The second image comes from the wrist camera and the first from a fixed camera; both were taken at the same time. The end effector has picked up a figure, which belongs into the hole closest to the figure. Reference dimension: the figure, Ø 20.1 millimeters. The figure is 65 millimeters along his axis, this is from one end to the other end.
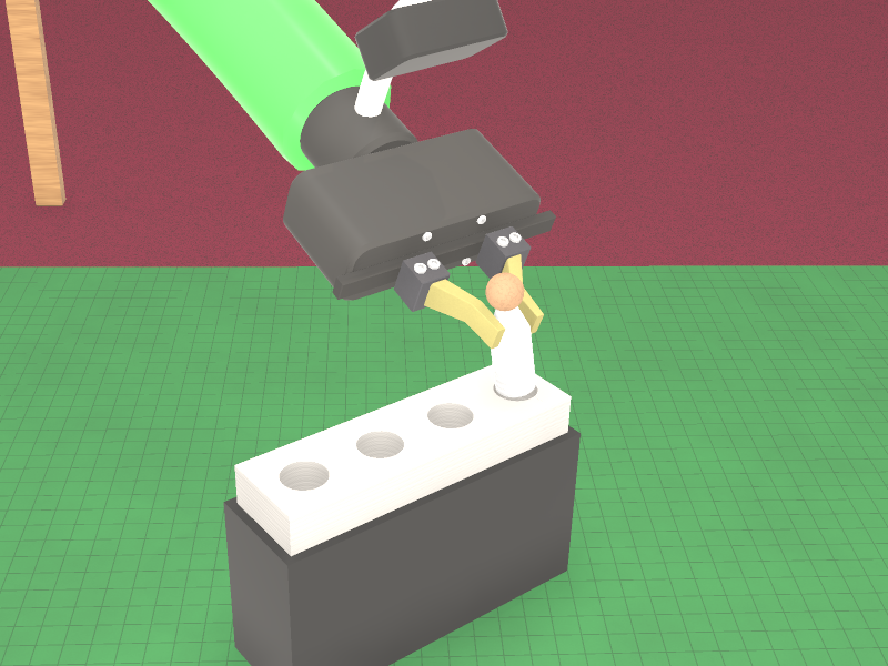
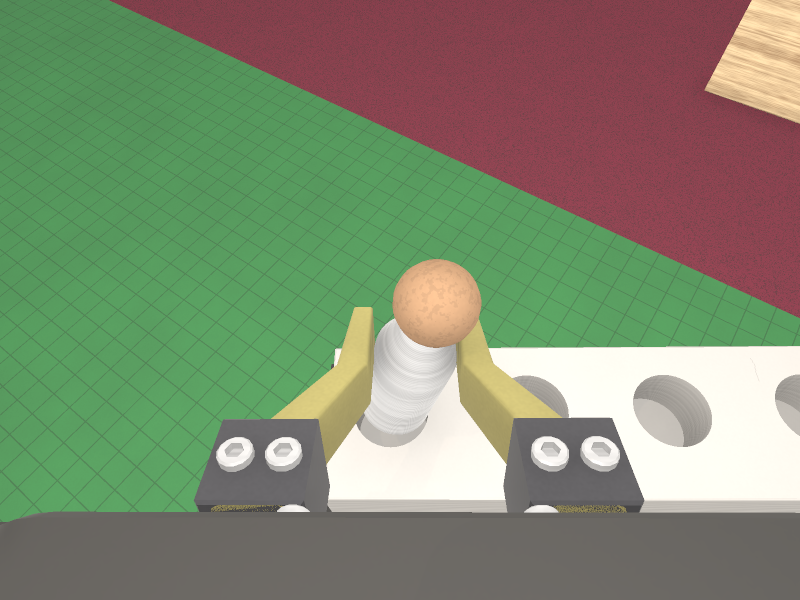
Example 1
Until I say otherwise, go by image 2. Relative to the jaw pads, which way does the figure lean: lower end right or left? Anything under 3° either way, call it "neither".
left
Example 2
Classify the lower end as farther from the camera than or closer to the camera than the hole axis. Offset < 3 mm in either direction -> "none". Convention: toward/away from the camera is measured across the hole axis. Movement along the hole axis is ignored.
none
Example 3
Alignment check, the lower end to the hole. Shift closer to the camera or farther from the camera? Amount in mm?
closer, 1.3 mm
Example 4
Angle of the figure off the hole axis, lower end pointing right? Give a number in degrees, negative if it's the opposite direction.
-11
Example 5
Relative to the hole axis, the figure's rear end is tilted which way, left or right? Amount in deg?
right, 11°
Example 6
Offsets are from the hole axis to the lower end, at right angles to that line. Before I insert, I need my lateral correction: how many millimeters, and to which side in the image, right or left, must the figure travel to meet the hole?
1.5 mm, left
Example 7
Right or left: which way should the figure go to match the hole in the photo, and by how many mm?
Left, 1.5 mm
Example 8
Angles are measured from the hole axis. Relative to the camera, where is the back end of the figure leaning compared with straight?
Toward the camera
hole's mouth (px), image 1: (515, 389)
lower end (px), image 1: (515, 385)
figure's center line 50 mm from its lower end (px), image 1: (506, 302)
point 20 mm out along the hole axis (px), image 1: (517, 354)
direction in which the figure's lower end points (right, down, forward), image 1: [0.12, 0.80, 0.58]
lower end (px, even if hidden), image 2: (395, 401)
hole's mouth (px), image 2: (391, 410)
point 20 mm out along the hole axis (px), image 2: (388, 383)
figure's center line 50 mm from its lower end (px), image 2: (430, 317)
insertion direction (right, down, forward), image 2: [0.03, 0.53, 0.85]
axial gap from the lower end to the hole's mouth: 3.3 mm
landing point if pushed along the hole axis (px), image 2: (395, 405)
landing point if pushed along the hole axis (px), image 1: (515, 391)
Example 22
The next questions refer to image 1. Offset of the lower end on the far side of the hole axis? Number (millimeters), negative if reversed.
-2.0
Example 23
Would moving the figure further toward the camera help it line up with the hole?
No
